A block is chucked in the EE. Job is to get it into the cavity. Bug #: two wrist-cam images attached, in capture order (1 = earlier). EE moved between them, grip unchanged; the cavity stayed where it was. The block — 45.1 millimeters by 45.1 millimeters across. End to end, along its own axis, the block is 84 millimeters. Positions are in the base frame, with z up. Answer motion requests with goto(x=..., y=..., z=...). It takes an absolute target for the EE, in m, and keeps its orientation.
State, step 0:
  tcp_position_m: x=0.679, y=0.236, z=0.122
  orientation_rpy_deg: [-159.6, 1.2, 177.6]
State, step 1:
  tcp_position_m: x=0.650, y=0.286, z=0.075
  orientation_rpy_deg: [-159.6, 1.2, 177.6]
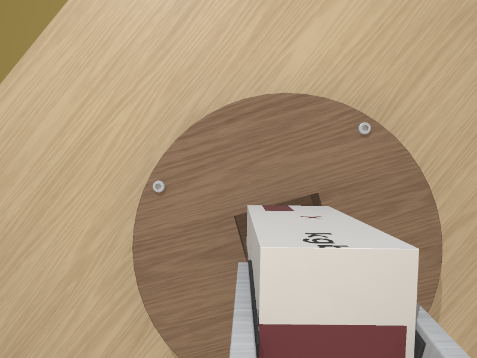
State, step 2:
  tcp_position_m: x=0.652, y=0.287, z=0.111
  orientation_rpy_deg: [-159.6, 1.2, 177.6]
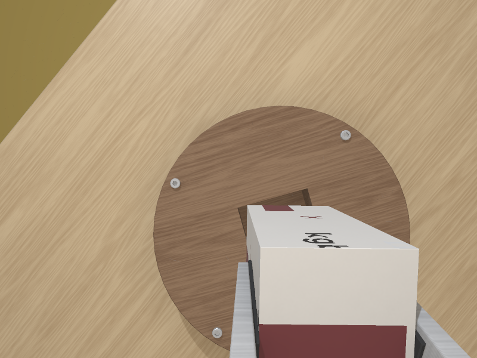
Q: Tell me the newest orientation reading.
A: [-159.6, 1.2, 177.6]
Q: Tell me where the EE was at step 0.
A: x=0.679, y=0.236, z=0.122
